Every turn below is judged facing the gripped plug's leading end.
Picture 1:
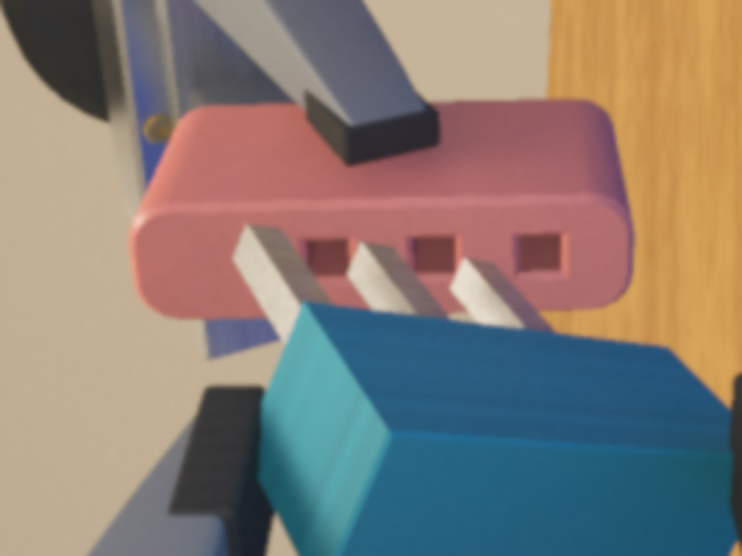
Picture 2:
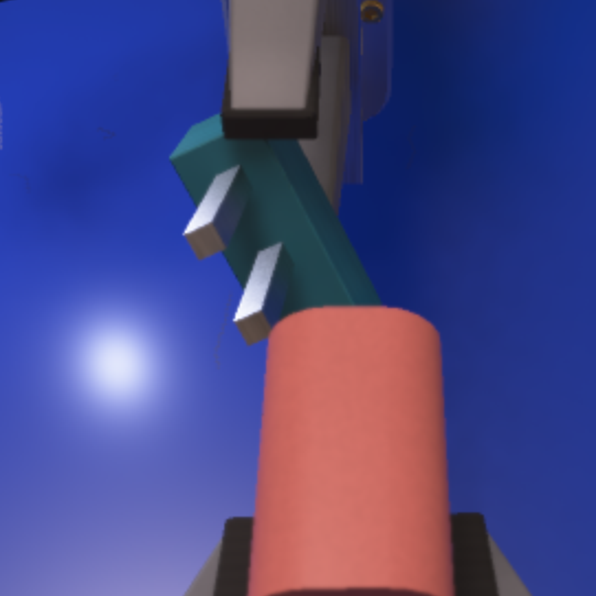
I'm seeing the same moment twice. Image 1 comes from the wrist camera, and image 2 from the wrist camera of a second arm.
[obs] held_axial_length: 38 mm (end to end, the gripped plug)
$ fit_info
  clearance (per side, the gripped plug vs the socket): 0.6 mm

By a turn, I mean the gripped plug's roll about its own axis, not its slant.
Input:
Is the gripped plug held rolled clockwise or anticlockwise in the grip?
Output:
anticlockwise
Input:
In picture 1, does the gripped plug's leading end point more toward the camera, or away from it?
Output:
away
